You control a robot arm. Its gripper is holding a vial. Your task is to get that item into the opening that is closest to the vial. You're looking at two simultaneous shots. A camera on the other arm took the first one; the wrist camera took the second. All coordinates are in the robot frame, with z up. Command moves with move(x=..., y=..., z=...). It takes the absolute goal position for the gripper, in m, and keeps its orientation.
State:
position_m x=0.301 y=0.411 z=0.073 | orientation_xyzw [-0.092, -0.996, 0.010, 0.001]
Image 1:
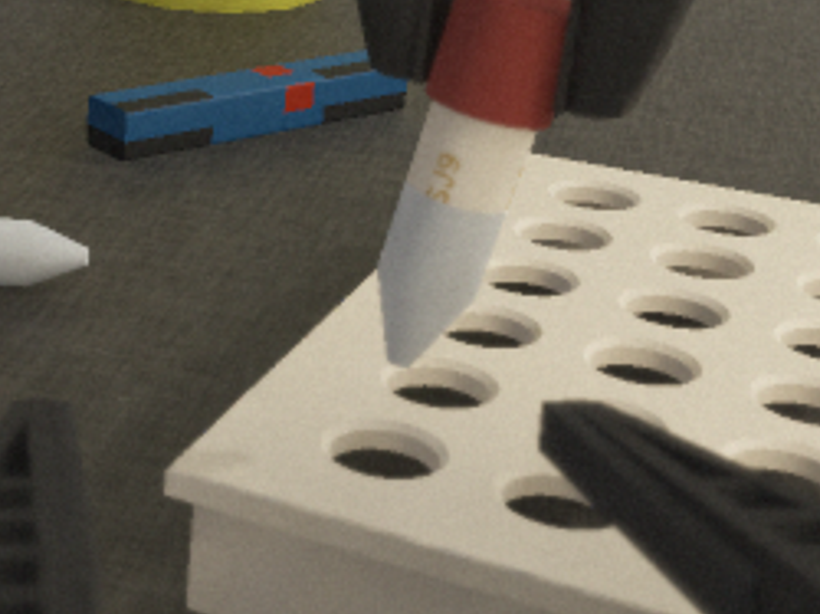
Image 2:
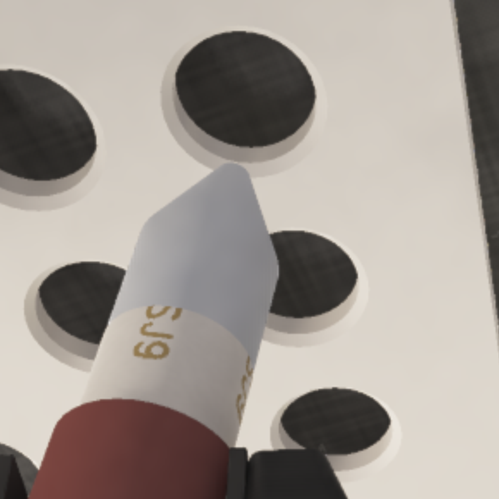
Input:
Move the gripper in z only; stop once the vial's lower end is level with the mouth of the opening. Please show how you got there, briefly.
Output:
Now at x=0.301 y=0.411 z=0.073
Move by x=0.000 y=0.000 z=-0.013
x: 0.301 + 0.000 = 0.301
y: 0.411 + 0.000 = 0.411
z: 0.073 - 0.013 = 0.060
=> move(x=0.301, y=0.411, z=0.060)
